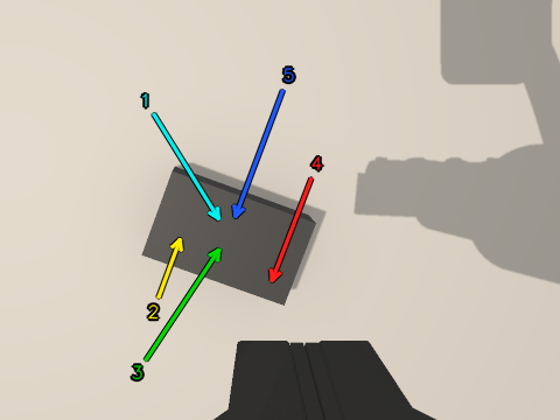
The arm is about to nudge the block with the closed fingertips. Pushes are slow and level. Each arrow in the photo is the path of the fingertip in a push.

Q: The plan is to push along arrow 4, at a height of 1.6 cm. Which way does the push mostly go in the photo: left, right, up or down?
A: down

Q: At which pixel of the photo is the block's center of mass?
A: [228, 234]

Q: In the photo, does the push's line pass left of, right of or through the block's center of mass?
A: Right of it

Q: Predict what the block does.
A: It slides, and turns clockwise by about 55° (seen from above).
